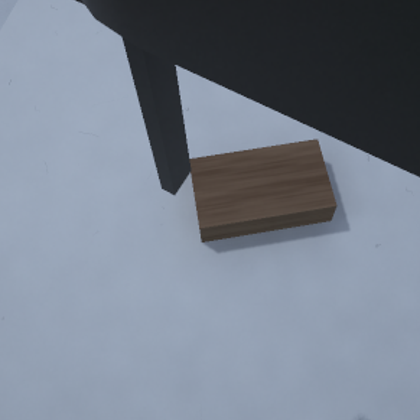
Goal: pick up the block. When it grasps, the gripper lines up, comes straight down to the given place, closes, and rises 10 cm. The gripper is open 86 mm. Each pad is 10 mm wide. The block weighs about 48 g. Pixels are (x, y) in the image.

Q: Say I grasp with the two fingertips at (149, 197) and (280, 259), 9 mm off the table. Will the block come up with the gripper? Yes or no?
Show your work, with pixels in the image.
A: Way in: clear.
The fingers overlap it by 14 mm from their tips.
They meet a corner or a slope.
That's too steep for friction to hold.
Answer: No
